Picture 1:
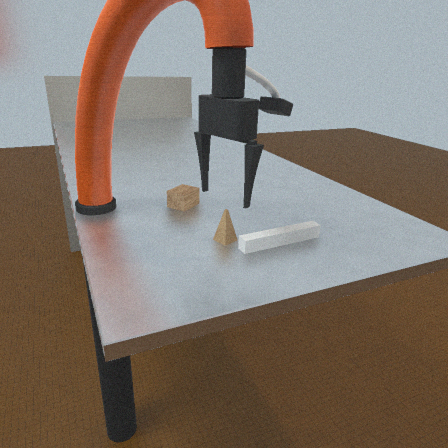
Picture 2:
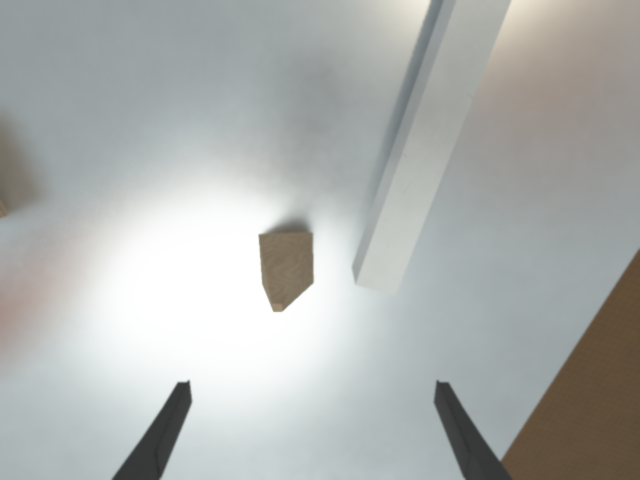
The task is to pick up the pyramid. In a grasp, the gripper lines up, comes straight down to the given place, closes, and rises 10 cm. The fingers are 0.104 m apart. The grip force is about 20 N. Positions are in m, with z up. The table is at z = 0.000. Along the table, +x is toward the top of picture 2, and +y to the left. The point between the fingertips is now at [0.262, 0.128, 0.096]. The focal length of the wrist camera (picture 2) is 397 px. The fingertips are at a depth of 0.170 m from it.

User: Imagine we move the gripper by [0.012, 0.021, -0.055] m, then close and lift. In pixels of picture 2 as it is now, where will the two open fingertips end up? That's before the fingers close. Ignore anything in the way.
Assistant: [179, 303] and [369, 304]

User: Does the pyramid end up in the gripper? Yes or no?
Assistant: Yes
